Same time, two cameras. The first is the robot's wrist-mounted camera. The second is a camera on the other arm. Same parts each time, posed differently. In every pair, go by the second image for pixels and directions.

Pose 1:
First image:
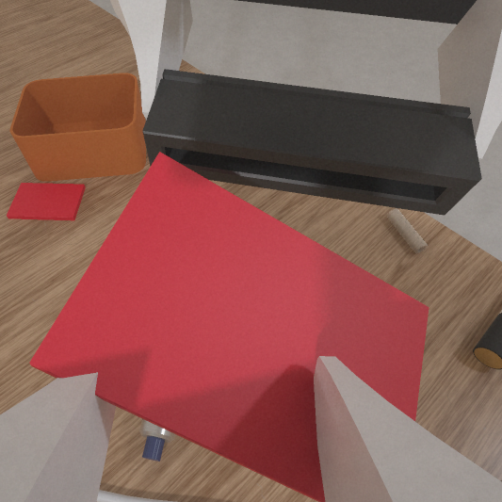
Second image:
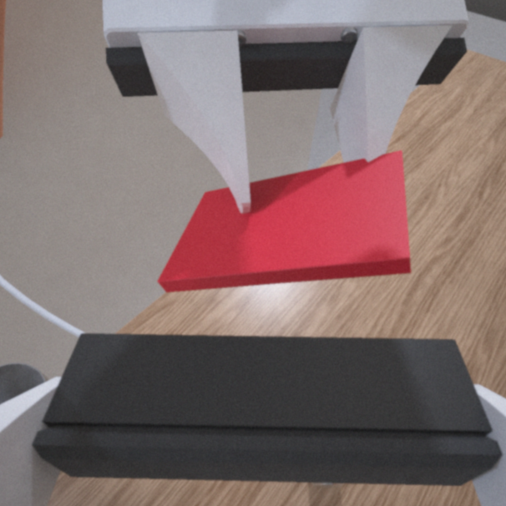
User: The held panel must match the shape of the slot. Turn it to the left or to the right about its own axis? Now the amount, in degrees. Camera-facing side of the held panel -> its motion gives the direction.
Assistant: right, 20°
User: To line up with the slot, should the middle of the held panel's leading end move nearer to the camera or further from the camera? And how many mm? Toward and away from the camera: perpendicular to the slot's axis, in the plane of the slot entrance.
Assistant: further, 4 mm
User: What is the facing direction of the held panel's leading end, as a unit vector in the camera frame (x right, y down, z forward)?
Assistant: [-0.21, 0.75, -0.62]

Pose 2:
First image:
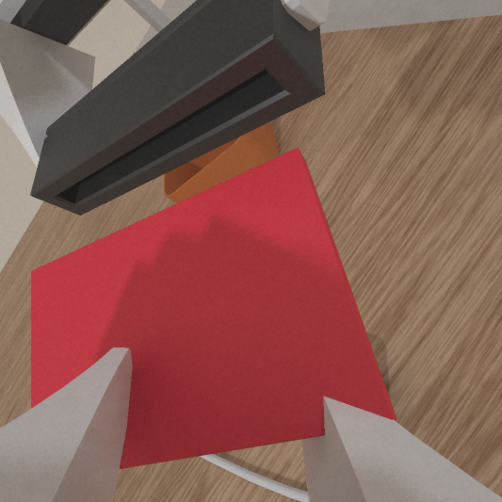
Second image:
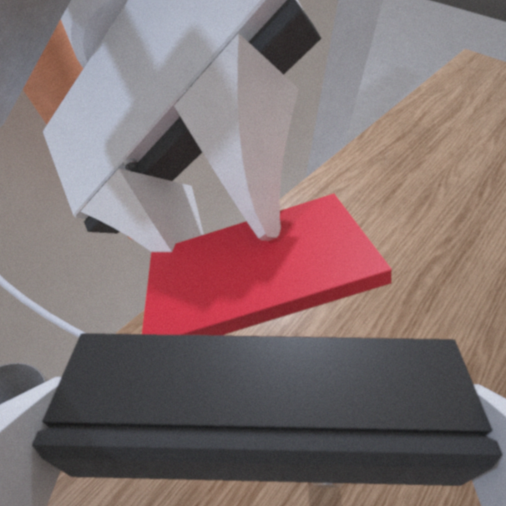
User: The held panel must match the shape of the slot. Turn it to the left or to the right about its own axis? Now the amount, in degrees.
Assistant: right, 13°
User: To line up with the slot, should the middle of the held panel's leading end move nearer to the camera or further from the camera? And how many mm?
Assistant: nearer, 4 mm
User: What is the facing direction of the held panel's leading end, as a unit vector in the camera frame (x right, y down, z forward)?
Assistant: [0.17, 0.63, -0.75]

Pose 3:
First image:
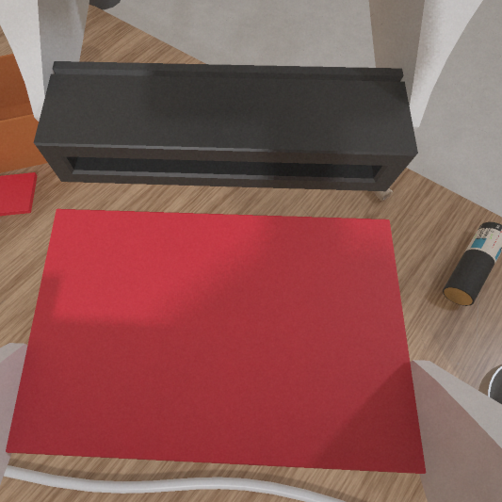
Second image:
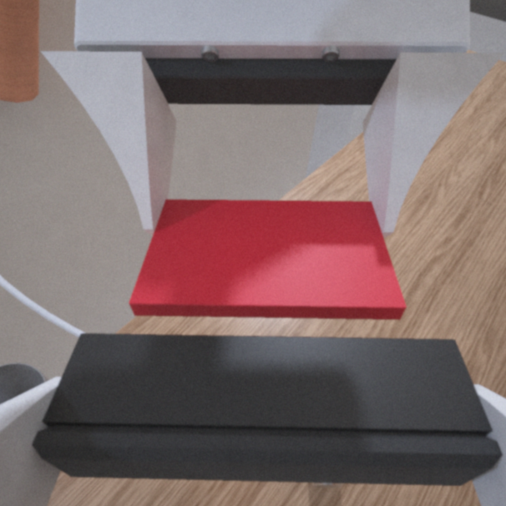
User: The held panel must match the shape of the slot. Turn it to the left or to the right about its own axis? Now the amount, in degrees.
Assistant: 0°
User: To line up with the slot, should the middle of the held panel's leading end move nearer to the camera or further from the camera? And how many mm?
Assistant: 0 mm
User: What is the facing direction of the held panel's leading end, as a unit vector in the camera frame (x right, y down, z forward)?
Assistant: [-0.02, 0.74, -0.67]

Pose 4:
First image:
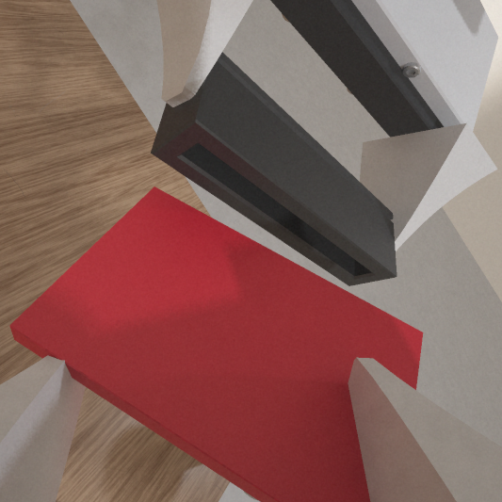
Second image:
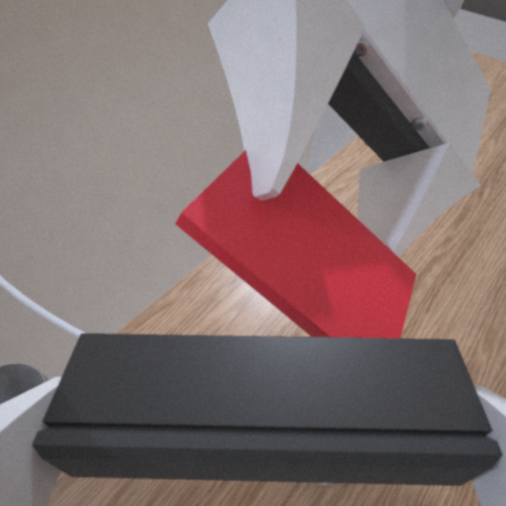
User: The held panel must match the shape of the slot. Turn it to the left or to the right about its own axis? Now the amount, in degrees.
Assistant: left, 33°
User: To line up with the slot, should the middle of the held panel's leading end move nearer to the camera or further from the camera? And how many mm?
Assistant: 0 mm
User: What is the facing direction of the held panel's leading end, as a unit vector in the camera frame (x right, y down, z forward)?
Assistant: [-0.43, 0.68, -0.60]

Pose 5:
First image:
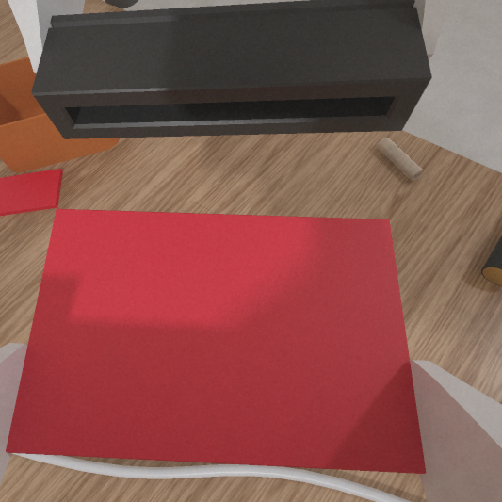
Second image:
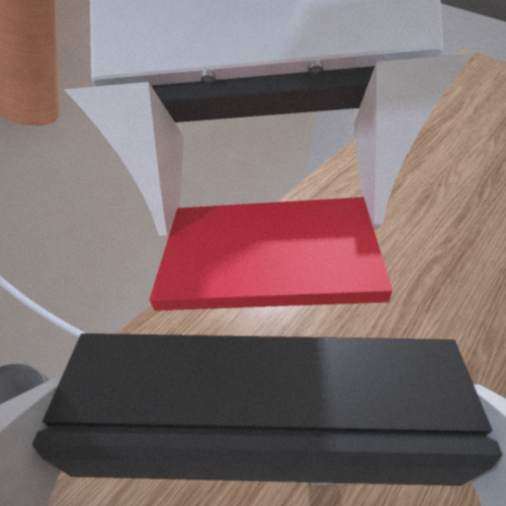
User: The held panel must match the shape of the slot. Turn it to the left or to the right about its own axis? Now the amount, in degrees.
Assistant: right, 5°
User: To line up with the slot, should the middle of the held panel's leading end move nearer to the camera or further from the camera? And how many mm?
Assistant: nearer, 7 mm
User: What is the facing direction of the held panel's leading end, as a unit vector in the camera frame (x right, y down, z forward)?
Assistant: [-0.02, 0.74, -0.67]
